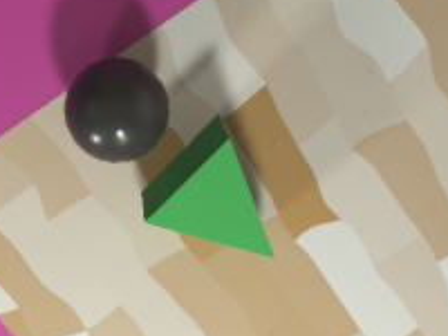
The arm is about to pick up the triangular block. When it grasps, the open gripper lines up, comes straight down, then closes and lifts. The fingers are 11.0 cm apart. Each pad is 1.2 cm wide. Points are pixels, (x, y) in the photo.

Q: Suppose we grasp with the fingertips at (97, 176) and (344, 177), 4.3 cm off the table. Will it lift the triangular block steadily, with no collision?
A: No.
